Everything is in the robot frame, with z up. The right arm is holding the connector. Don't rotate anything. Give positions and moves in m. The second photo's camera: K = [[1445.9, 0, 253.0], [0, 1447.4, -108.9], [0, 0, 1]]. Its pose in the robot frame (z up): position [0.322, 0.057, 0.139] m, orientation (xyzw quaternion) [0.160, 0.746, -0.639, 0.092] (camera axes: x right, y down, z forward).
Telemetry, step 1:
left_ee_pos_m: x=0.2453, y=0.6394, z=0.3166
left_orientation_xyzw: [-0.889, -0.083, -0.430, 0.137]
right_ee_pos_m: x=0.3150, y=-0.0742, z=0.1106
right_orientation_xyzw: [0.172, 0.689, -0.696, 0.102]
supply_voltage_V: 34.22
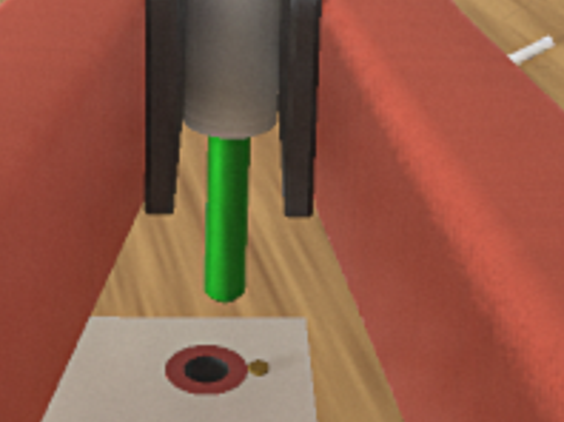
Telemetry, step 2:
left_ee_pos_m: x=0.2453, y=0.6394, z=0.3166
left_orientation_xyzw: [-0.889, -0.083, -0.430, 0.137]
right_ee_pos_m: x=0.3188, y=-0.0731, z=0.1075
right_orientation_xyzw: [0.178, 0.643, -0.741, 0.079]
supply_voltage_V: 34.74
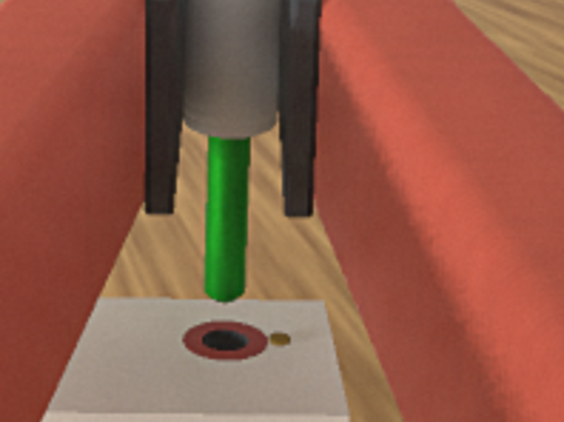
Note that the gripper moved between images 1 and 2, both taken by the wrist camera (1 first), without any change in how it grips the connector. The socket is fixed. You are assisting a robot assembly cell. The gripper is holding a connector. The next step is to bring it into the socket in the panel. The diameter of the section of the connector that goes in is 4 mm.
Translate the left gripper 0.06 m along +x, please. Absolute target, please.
x=0.3053, y=0.6394, z=0.3166

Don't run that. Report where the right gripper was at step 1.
x=0.3150, y=-0.0742, z=0.1106
